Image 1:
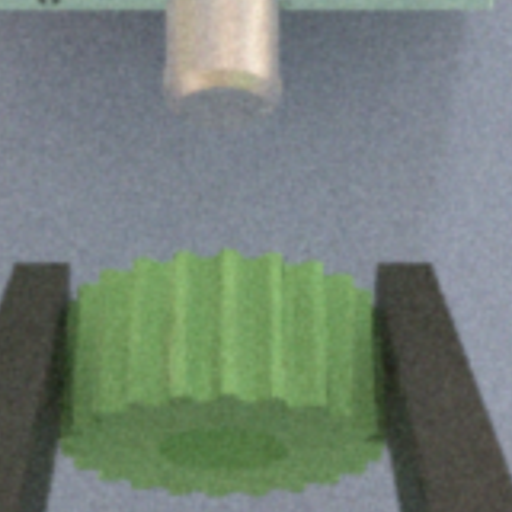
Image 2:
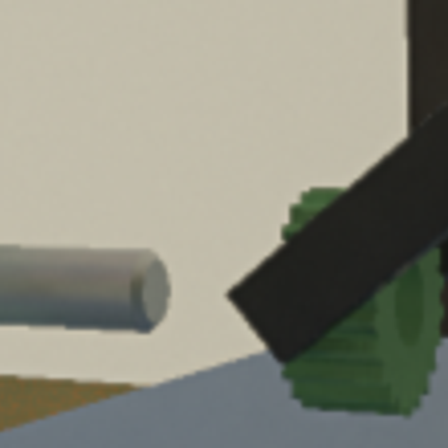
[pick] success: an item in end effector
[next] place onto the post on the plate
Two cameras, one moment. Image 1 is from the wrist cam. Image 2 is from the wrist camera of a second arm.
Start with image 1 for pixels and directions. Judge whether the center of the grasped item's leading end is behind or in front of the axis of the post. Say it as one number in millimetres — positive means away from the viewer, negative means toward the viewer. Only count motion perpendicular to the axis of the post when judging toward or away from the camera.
0.0

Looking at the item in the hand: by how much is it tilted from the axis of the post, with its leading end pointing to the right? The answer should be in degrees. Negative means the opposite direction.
0

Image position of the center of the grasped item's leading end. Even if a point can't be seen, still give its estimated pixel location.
[223, 314]

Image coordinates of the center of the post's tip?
[222, 108]

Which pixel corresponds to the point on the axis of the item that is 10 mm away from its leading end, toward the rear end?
[222, 411]

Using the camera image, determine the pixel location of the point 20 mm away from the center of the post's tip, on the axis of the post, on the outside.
[222, 279]

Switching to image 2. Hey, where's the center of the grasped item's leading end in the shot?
[312, 298]

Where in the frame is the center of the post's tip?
[156, 291]

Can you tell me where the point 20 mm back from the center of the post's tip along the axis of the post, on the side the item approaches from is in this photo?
[286, 297]

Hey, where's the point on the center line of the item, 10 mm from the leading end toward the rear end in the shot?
[382, 301]

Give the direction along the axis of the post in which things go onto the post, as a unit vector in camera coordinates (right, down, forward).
[-0.82, 0.01, 0.58]

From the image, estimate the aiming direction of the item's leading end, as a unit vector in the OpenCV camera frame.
[-0.81, 0.02, 0.58]

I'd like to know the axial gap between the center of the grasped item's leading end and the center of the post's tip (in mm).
23.7

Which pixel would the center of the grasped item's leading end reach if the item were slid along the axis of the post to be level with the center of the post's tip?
[157, 291]

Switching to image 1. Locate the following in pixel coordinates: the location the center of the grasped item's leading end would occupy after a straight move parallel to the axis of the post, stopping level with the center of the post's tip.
[223, 109]

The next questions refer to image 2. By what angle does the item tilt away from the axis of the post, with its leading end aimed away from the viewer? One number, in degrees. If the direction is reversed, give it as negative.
0
